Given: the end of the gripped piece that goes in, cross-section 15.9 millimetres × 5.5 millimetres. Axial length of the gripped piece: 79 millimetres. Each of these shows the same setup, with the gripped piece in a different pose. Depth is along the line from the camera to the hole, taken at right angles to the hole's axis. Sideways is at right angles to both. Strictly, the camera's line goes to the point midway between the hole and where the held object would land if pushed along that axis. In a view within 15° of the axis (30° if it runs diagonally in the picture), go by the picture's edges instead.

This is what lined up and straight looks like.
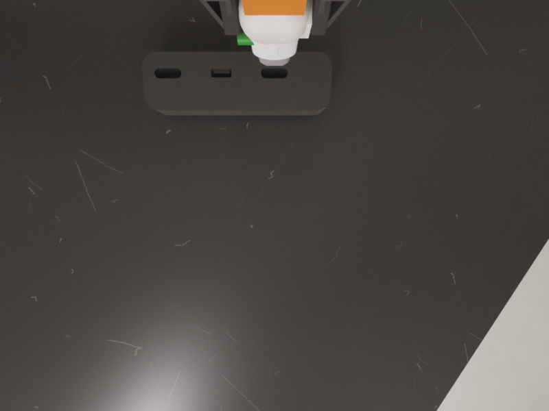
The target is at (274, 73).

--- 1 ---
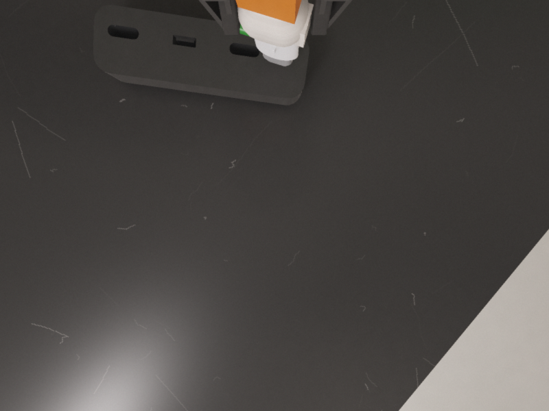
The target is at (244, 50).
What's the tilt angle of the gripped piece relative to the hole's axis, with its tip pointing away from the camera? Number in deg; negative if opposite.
0
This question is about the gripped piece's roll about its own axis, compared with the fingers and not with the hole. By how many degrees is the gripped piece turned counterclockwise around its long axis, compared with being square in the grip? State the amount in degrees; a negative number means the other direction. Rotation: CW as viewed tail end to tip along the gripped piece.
-17
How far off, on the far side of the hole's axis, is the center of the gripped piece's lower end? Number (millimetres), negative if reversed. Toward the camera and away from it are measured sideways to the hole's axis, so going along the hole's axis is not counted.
-6.6
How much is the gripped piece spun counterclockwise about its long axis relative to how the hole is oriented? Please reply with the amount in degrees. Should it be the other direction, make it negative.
-10
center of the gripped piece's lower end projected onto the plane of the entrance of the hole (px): (278, 60)
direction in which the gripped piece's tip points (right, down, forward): [0.05, -0.16, 0.99]
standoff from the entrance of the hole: 0.8 mm

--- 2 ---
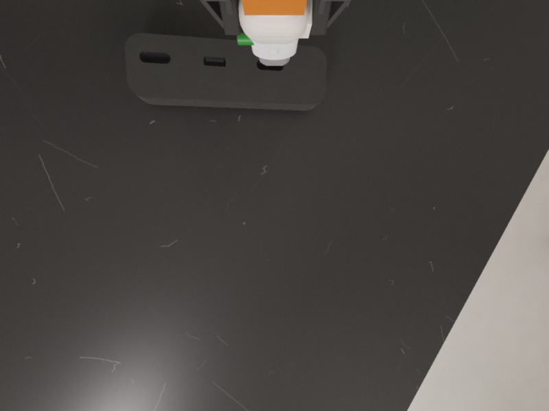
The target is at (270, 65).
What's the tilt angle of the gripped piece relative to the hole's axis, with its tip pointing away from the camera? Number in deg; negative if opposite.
3
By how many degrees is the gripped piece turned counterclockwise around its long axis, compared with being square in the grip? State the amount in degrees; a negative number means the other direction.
0
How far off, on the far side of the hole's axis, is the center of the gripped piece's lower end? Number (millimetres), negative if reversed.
-3.2
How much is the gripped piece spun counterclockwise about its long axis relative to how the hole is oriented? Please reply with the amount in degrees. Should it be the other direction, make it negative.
0
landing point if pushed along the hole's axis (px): (270, 71)
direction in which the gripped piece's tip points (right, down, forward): [0.00, -0.14, 0.99]
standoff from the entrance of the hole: 13.7 mm

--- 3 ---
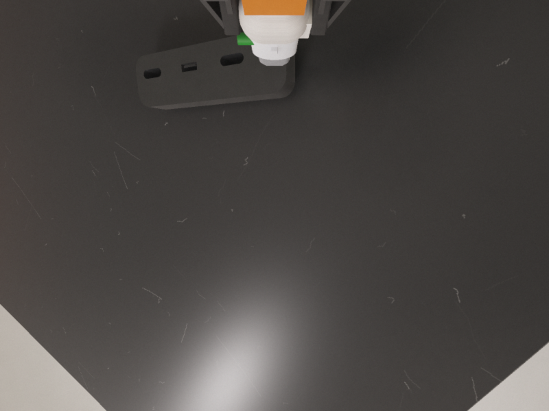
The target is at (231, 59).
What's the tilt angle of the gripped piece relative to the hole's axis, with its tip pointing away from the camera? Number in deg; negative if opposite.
17
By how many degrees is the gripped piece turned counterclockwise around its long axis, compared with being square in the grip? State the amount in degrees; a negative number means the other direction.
0
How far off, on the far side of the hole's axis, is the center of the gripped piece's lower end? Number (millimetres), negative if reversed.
-28.9
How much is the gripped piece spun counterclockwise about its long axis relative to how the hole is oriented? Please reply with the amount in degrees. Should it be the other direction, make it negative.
0
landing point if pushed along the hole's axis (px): (278, 64)
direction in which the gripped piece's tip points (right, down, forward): [0.00, -0.14, 0.99]
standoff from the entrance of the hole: 6.0 mm

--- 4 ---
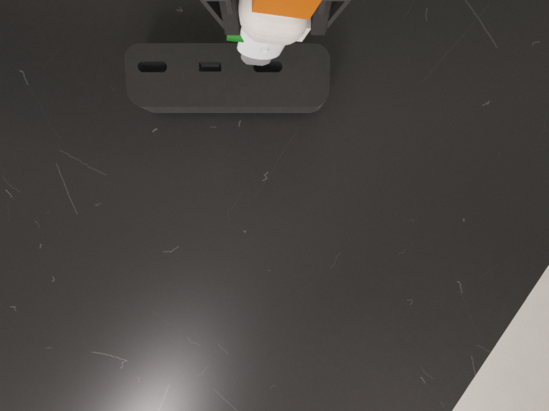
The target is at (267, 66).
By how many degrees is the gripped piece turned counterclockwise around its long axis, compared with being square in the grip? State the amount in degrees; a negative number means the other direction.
1
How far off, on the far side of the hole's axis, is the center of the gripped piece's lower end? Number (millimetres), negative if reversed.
1.7
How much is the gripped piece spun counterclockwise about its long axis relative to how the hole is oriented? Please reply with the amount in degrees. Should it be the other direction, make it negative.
0
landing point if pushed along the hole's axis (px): (255, 65)
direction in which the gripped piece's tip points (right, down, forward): [-0.24, -0.13, 0.96]
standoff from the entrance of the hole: 5.5 mm

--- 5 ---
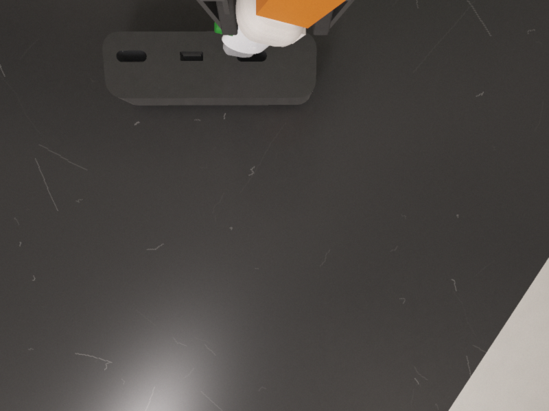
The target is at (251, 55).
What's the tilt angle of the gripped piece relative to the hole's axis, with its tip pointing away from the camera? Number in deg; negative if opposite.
12
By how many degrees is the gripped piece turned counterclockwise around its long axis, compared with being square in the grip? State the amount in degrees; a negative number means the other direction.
-1
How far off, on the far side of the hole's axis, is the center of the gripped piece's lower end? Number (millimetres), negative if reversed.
2.5
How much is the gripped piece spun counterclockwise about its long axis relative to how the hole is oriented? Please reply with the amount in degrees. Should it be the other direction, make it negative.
0
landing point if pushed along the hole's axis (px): (236, 55)
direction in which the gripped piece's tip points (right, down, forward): [-0.43, -0.20, 0.88]
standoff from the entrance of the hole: 3.3 mm

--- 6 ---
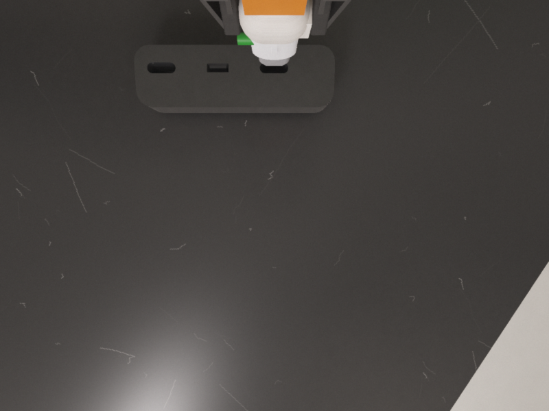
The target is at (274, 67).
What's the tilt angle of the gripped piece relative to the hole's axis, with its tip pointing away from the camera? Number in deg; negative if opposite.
0
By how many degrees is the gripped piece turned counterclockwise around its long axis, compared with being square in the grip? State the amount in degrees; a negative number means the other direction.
0
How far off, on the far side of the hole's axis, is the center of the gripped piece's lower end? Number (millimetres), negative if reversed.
0.1
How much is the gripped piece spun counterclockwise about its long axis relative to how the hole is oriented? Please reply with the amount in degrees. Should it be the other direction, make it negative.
0
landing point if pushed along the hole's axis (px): (274, 67)
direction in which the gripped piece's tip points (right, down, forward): [0.00, -0.14, 0.99]
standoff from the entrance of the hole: 7.9 mm

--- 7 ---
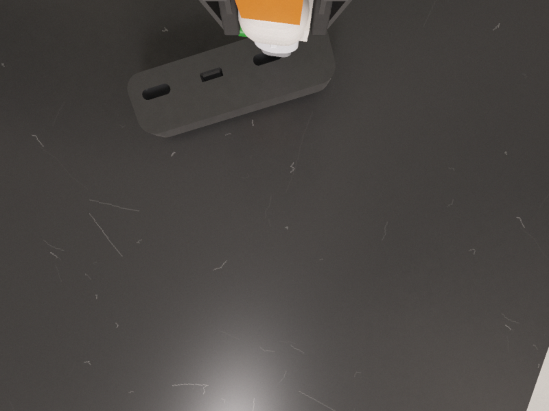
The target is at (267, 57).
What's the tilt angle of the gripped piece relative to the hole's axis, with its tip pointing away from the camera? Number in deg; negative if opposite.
7
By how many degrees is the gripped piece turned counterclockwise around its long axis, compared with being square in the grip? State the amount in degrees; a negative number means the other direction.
-7
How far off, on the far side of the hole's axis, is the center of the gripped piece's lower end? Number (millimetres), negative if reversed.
1.4
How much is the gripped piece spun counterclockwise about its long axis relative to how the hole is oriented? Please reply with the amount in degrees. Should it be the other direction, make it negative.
-23
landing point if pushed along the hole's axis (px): (276, 54)
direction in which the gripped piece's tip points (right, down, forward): [0.03, -0.25, 0.97]
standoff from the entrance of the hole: 2.1 mm
